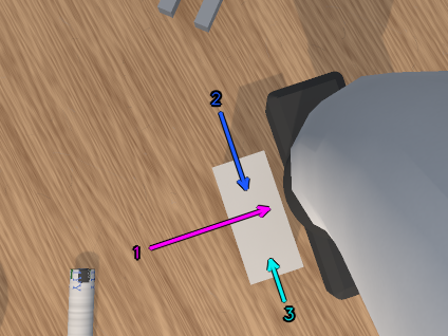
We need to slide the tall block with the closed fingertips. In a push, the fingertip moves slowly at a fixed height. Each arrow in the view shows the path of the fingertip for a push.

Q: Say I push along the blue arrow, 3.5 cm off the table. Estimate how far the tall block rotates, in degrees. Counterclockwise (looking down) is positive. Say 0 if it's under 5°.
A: 0

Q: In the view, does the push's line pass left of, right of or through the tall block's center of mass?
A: Through it

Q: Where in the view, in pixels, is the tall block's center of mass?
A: [256, 219]

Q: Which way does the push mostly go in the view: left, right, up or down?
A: down

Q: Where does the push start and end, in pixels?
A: From [220, 113] to [245, 188]
